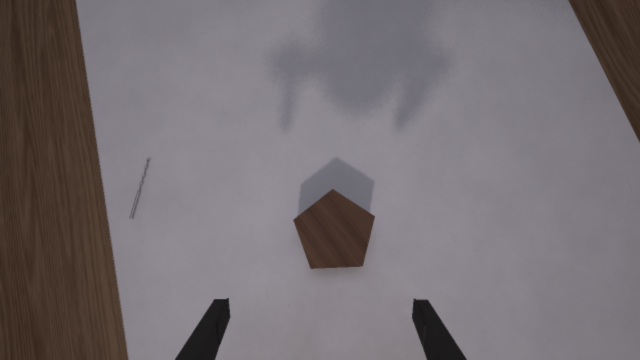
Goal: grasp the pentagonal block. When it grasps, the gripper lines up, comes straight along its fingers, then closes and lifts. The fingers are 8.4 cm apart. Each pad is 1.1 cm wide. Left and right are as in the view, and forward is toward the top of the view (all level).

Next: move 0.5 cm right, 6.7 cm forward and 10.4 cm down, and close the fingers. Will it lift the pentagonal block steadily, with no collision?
No.
